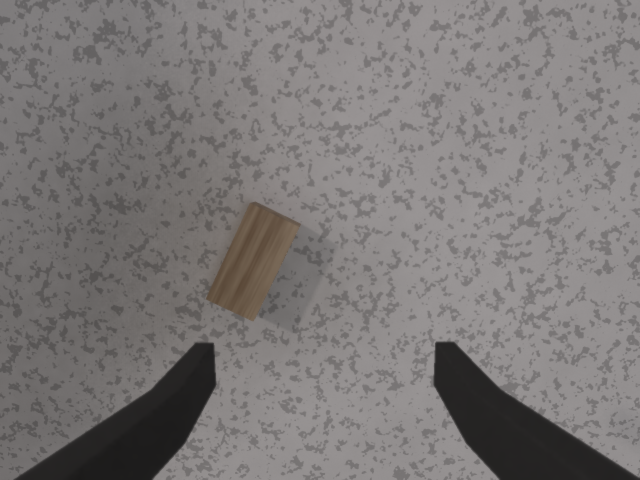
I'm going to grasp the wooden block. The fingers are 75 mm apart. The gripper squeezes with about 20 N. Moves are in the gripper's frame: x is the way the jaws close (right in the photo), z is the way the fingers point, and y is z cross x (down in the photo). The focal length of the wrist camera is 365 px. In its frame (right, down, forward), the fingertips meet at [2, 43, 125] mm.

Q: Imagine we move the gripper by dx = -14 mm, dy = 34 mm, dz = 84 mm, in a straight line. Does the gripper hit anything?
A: No.

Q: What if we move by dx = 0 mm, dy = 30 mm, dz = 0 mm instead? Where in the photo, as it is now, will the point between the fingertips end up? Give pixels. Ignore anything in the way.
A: [324, 443]

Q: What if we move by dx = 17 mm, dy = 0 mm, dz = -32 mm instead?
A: [392, 424]

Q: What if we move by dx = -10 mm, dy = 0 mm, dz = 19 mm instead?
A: [299, 341]
